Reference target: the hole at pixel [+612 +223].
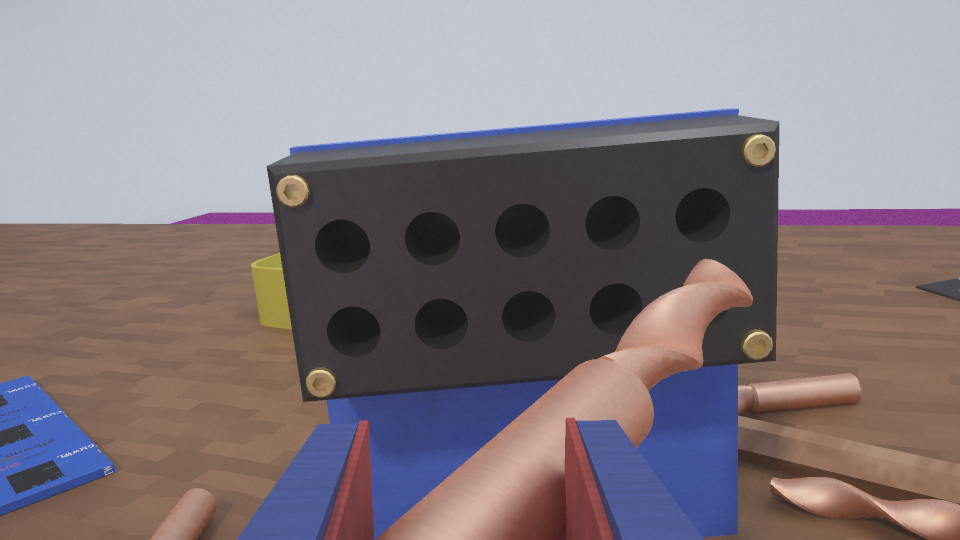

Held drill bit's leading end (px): (725, 282)
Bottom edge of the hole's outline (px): (611, 249)
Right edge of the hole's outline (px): (640, 223)
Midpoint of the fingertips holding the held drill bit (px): (468, 495)
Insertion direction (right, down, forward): [-0.02, -0.25, 0.97]
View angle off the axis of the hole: 16°
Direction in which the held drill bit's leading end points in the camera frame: [0.53, -0.27, 0.80]
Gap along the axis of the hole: 34.3 mm
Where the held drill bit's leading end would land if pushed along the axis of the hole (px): (672, 241)
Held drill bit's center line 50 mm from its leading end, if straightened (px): (875, 402)
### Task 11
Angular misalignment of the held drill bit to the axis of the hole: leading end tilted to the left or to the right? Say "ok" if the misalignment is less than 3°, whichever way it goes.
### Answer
Right
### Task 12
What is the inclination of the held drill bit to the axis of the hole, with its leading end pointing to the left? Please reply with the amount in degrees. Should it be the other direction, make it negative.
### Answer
-33
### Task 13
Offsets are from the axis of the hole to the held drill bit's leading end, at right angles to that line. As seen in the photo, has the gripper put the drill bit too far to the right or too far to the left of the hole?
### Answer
It has put it too far to the right.
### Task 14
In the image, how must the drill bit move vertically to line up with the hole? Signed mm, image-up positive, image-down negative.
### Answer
+4.1 mm
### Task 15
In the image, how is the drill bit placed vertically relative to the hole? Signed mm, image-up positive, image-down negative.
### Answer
-4.1 mm
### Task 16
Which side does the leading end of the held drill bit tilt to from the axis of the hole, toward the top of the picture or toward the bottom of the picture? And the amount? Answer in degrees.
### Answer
Up, 3°
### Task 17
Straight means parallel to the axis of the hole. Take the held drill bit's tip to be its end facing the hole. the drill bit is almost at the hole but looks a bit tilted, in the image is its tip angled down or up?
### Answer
its tip is angled up.
